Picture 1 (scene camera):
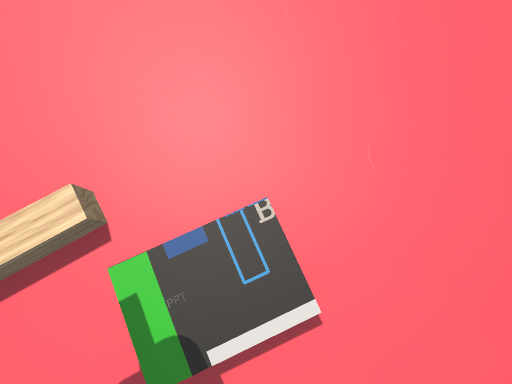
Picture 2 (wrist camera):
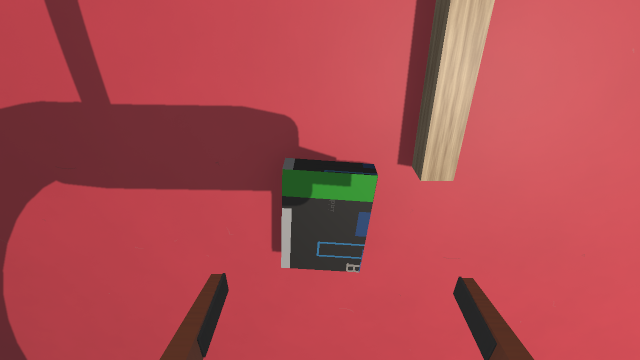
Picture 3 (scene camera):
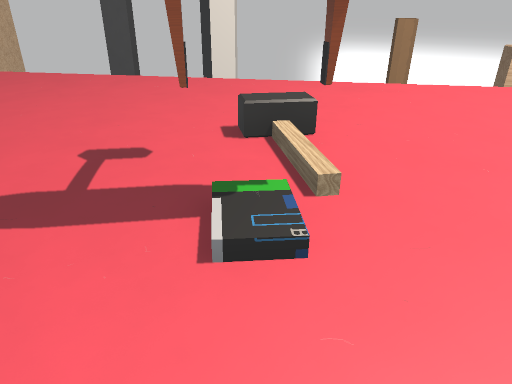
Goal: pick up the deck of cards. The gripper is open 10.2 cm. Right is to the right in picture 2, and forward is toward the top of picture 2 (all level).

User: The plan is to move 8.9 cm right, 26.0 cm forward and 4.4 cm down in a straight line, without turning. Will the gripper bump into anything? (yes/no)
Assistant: no
